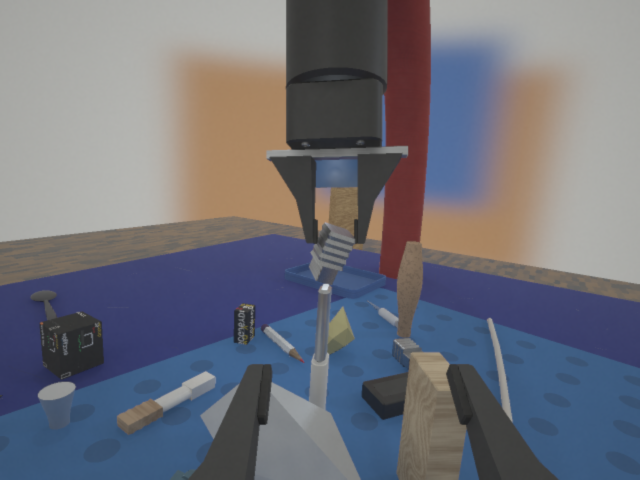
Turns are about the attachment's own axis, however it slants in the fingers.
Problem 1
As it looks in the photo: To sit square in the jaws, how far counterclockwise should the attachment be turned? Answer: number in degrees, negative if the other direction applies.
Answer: -24
